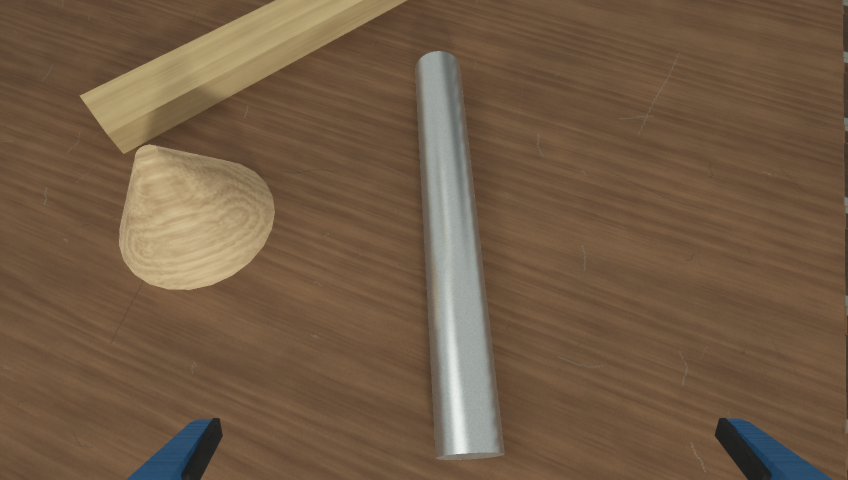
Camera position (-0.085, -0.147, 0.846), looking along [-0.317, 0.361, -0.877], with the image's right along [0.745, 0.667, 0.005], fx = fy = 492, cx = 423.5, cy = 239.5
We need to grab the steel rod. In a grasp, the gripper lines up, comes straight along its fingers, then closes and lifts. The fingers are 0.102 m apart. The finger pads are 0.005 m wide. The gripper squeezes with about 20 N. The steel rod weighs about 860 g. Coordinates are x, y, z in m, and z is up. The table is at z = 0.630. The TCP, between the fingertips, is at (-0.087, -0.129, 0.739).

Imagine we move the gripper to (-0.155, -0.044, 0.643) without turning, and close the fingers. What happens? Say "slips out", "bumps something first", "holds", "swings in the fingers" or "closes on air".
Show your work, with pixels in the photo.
Open fingertips: (350, 217) and (561, 217)
Their height above the table: 0.013 m
Way in: clear.
The fingers overlap it by 0.023 m from their tips.
Width at the pads: 0.026 m
Once gripped, the pads press on it head-on.
Weight: about 860 g
Center of mass: (450, 222)
The pads can hold that.
Answer: holds
